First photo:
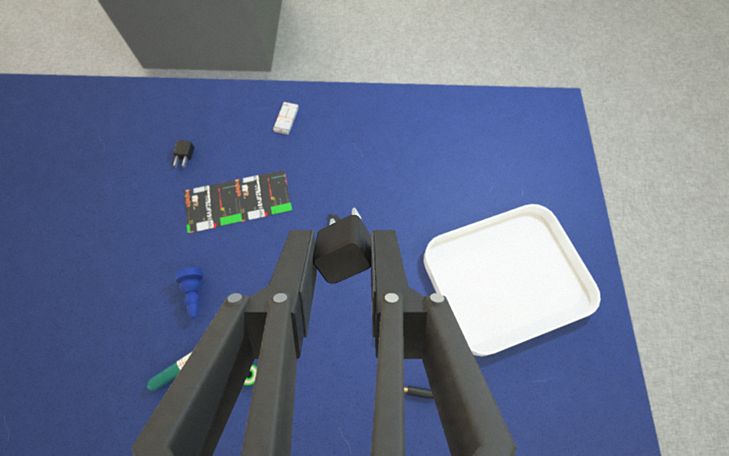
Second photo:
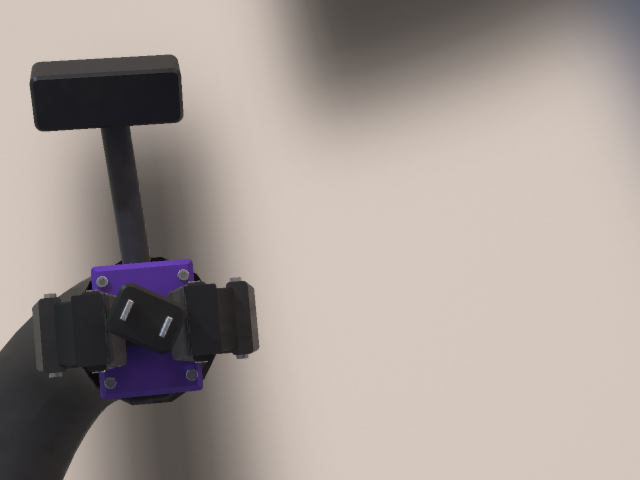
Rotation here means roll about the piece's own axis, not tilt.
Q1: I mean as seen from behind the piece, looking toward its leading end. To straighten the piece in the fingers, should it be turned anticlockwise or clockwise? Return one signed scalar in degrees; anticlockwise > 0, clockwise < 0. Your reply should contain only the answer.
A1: -28.6
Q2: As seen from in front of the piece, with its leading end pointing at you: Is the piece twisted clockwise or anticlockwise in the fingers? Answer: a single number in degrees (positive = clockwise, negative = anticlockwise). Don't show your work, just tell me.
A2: 28.6
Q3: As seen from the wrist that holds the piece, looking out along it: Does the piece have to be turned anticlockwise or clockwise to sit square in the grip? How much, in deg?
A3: Clockwise, 28.6°
